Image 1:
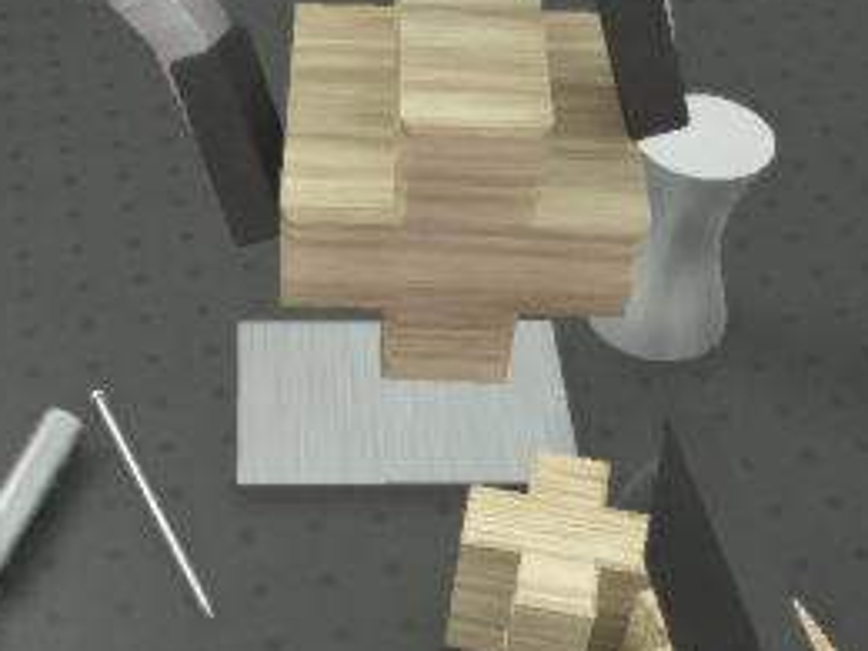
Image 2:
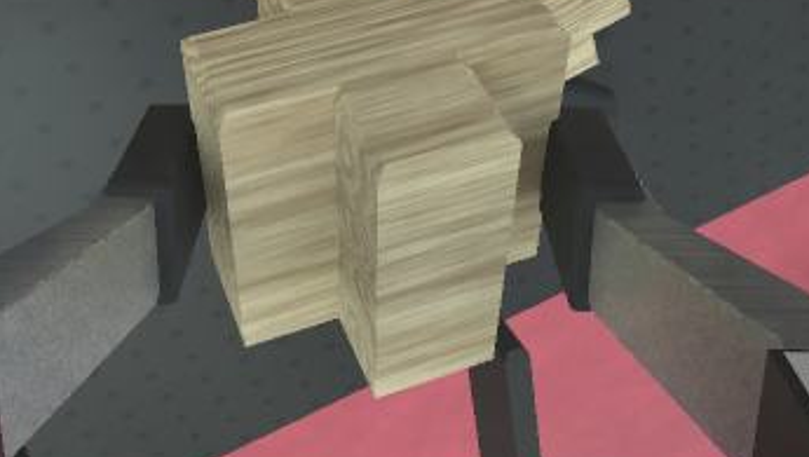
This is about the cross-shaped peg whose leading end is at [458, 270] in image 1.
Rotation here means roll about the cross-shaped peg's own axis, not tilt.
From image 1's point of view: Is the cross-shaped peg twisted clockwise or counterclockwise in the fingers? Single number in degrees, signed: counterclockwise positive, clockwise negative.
-22

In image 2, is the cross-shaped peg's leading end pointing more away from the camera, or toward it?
away

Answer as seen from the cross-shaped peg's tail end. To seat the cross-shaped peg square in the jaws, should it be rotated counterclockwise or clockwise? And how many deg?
22° clockwise
